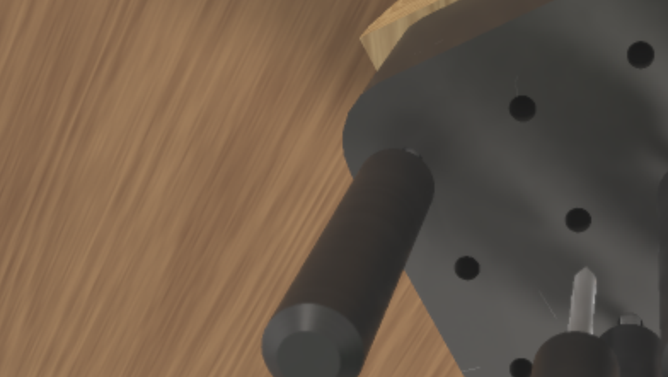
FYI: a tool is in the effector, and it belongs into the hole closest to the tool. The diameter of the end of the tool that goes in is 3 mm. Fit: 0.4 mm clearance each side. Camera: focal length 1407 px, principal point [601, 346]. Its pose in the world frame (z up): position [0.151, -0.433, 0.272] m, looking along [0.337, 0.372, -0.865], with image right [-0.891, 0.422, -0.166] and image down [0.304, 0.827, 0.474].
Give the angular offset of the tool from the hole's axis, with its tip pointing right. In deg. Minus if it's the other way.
0.0
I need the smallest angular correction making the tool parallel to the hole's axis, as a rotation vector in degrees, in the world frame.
[0, 0, 0]
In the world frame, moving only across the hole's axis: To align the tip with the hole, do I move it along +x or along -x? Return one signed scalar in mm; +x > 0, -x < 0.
-1
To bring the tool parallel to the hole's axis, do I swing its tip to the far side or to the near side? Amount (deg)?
0.0°
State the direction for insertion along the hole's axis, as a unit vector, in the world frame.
[0.15, 0.00, -0.99]
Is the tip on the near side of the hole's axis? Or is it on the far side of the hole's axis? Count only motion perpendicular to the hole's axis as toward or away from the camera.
Far side
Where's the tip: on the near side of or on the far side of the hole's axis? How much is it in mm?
4 mm to the far side
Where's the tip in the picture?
[586, 268]
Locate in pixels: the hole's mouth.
[578, 220]
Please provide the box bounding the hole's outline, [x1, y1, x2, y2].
[565, 207, 591, 232]
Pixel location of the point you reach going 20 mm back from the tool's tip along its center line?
[580, 327]
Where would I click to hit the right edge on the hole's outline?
[591, 221]
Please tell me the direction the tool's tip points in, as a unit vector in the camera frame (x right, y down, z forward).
[0.03, -0.42, 0.91]
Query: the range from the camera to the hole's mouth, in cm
20.0 cm
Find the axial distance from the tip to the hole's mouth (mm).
7
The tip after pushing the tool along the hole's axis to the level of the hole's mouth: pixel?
[588, 250]
